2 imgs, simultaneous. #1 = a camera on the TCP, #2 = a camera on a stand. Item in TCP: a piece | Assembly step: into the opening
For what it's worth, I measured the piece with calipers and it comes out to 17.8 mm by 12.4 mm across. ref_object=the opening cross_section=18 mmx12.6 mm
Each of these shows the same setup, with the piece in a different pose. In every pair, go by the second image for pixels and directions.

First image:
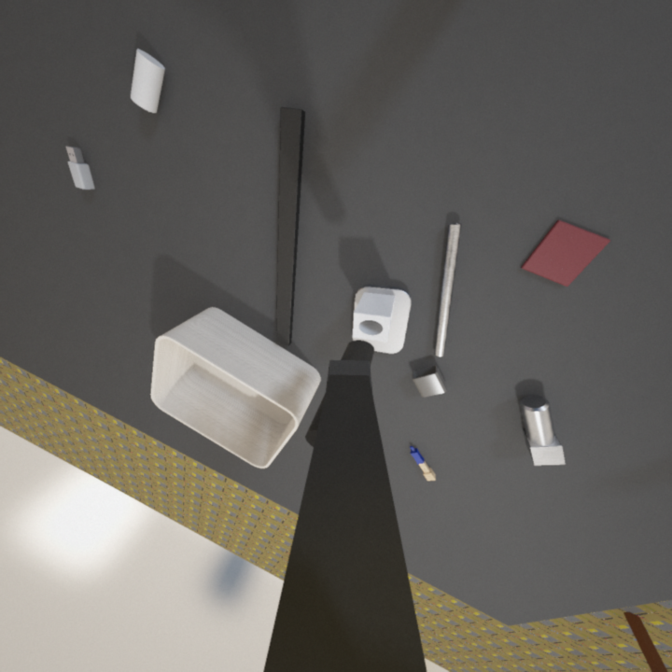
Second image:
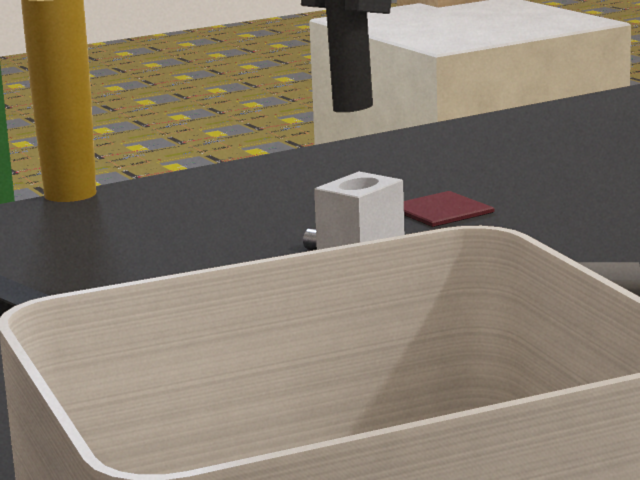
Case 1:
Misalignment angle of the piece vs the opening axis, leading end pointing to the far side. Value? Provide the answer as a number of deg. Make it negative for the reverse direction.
-2

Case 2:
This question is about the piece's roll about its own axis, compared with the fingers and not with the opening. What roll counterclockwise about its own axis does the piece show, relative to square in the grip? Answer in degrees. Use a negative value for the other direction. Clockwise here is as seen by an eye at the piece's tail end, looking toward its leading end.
0

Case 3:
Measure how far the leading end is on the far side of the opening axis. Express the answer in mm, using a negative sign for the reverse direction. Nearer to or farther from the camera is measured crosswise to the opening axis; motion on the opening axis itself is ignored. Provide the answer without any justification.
-1.5
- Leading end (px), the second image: [353, 107]
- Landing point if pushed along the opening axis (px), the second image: [355, 184]

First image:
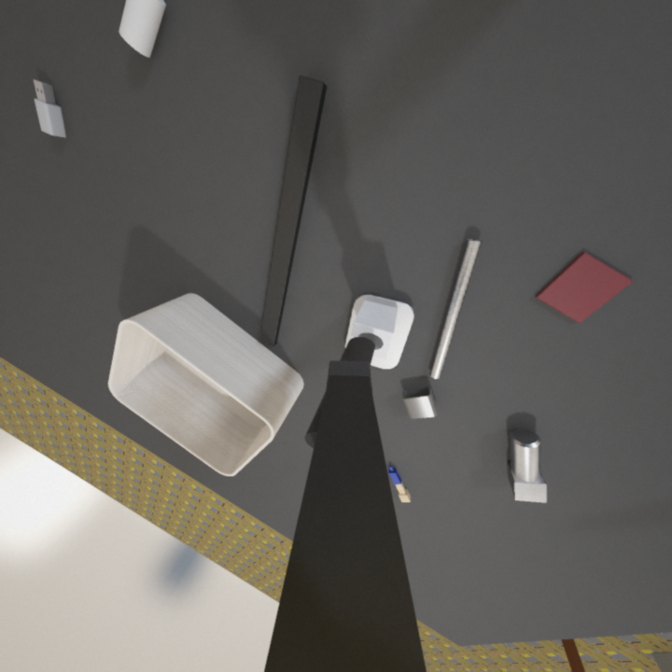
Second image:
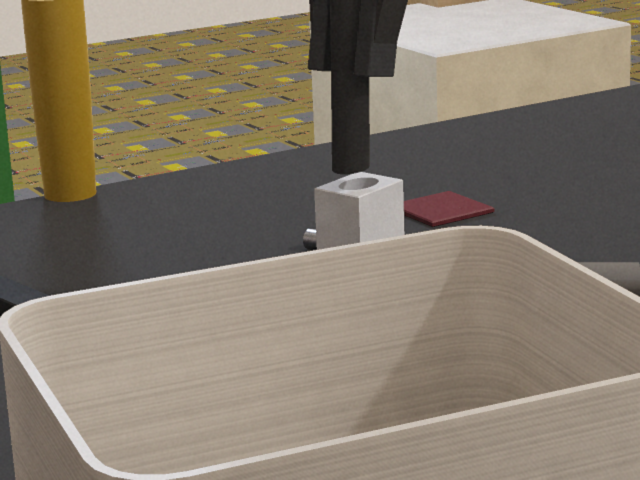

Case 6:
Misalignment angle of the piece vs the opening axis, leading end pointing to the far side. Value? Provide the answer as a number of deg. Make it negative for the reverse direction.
1

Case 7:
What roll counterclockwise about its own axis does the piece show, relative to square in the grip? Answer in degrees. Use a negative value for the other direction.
0

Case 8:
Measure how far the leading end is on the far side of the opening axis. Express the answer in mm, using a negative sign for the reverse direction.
-3.4
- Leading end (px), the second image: [350, 167]
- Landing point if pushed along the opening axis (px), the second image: [351, 186]

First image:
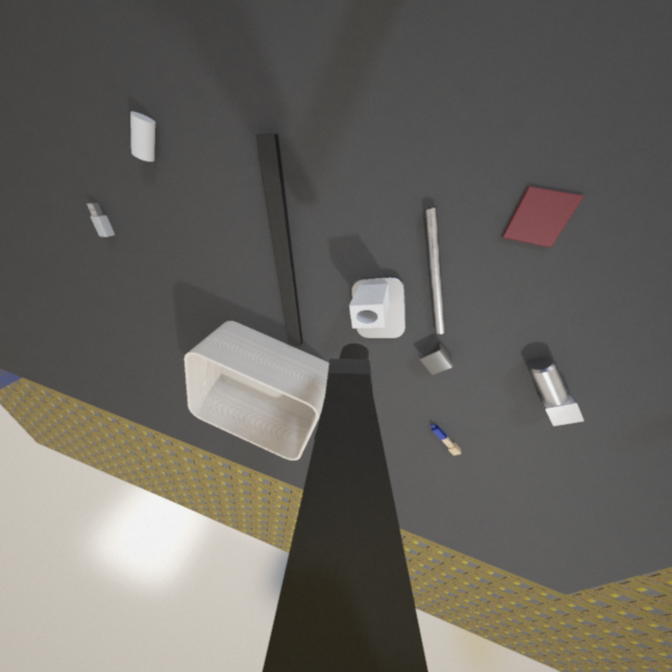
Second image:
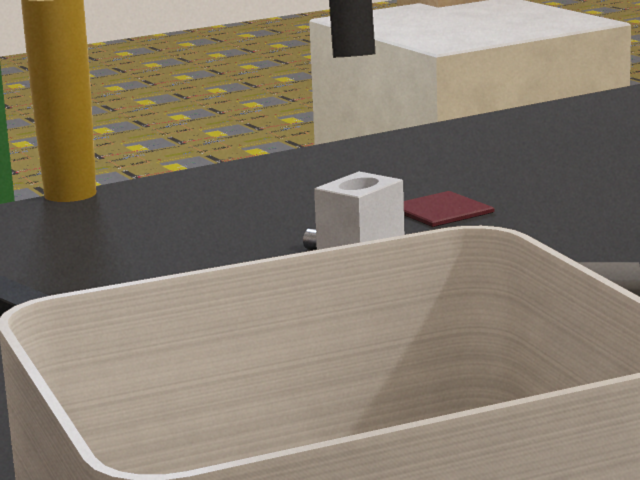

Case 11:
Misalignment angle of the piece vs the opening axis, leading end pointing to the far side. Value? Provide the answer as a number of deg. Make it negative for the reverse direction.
-10

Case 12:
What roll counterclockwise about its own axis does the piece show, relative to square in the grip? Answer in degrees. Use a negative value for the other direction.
0

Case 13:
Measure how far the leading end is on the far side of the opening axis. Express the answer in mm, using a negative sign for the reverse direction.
0.0
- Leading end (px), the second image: [354, 55]
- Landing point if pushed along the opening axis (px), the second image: [358, 183]

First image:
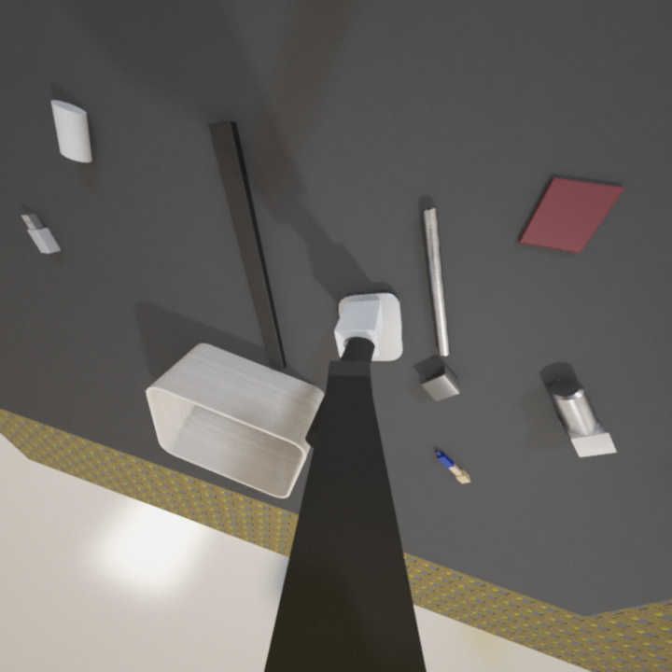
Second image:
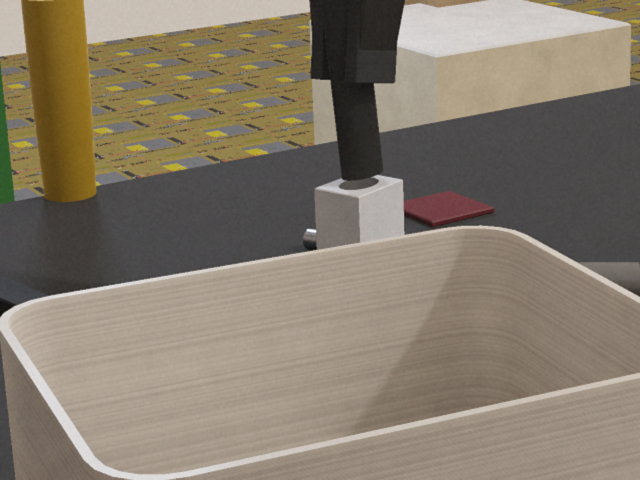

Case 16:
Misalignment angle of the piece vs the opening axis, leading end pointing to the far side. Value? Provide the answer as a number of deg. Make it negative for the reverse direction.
-1

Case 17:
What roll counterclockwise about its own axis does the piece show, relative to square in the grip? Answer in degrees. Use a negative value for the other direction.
0

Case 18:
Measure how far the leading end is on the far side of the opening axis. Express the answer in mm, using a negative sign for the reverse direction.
3.4
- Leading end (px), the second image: [362, 174]
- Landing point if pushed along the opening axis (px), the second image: [362, 180]

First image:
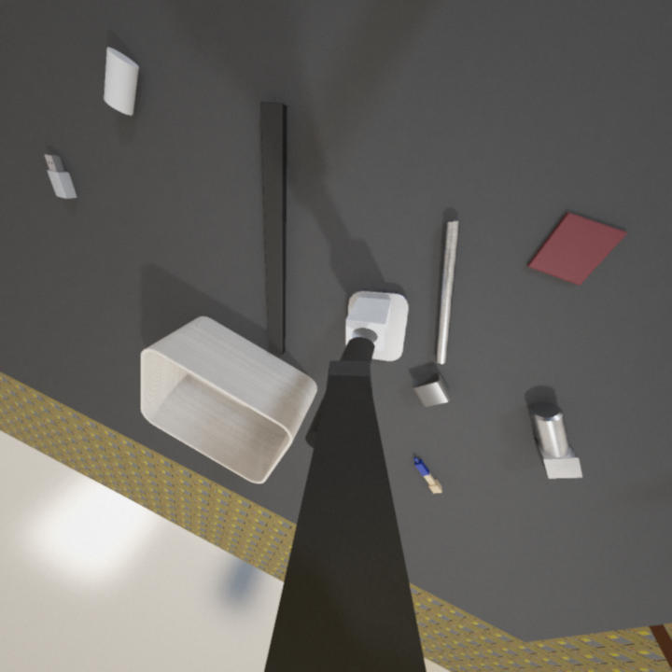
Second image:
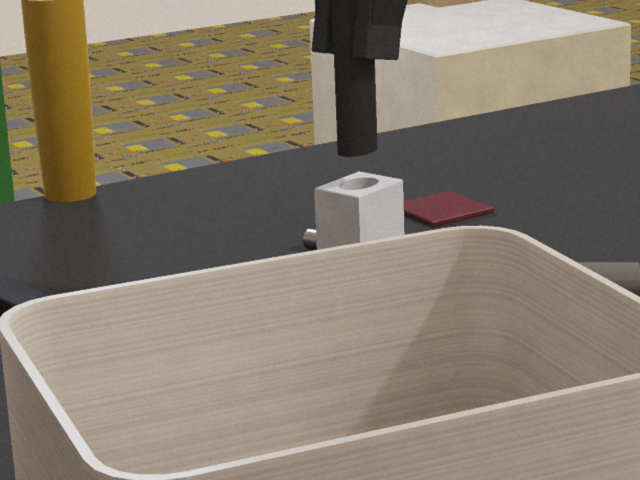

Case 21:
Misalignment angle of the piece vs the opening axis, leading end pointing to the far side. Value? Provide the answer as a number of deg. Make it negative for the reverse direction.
0

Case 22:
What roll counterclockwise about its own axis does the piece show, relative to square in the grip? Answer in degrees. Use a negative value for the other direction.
0

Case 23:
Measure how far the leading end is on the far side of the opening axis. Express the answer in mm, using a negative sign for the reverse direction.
0.0
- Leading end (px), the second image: [357, 150]
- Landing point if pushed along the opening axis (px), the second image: [358, 183]
